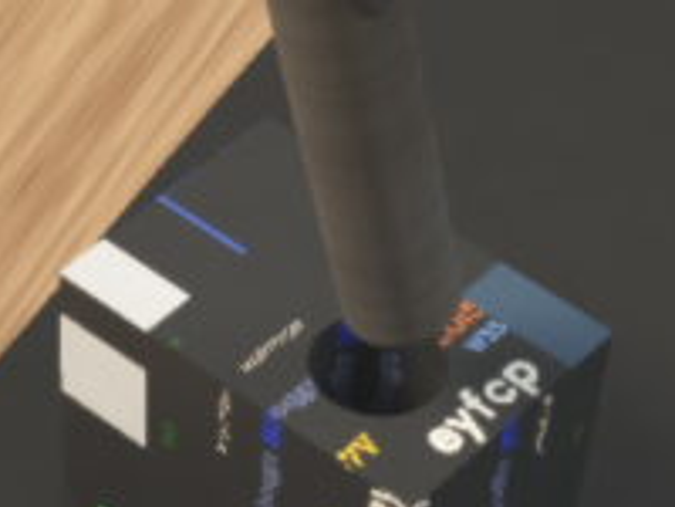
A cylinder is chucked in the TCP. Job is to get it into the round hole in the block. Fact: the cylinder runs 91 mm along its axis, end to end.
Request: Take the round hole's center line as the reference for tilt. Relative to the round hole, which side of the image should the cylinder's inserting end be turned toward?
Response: Left
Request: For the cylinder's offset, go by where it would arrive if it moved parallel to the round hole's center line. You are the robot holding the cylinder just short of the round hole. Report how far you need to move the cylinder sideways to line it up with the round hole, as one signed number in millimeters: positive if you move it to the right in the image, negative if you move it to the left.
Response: -2 mm
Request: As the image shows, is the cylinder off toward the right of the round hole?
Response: Yes
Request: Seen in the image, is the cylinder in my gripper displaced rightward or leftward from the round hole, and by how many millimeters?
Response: Rightward, 2 mm
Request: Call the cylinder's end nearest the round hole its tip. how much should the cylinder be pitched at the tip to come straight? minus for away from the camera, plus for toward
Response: +4°
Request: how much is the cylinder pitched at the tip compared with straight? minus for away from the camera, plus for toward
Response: -4°
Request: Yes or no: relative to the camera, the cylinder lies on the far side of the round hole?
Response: No
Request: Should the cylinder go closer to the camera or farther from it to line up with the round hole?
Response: Farther
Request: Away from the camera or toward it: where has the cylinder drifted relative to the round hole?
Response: Toward it
